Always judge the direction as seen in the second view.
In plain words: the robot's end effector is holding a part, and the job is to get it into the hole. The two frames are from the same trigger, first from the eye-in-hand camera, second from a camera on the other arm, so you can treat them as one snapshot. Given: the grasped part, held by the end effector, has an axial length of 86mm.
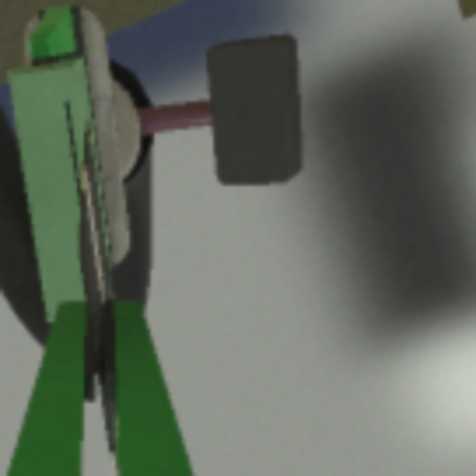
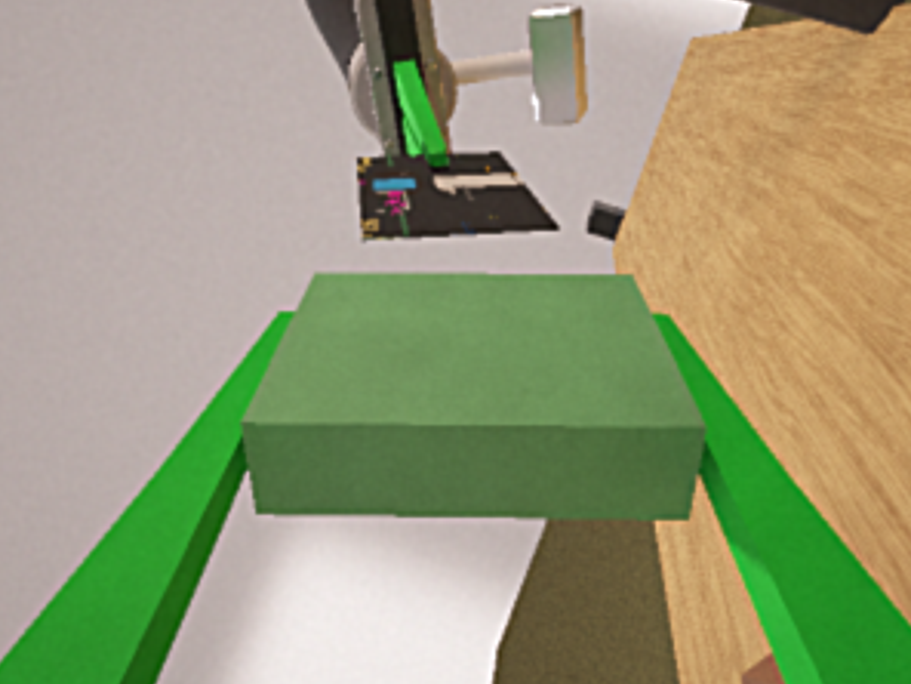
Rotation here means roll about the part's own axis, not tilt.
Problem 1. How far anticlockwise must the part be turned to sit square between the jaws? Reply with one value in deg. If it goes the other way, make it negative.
7.4

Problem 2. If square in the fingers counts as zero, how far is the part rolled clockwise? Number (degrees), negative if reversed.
7.4
